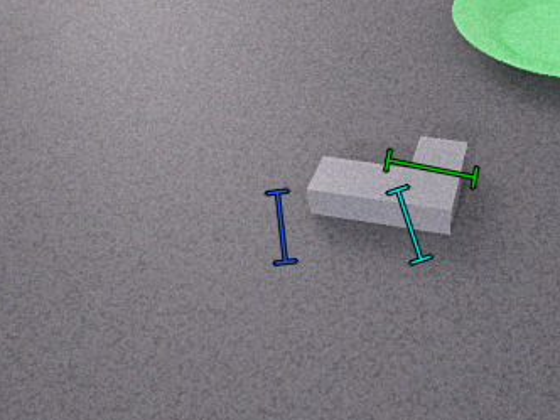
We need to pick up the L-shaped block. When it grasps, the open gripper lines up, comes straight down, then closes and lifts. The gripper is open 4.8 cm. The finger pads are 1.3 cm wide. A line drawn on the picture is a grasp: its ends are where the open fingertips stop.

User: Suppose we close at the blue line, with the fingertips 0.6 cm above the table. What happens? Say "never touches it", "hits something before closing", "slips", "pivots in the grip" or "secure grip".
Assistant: never touches it
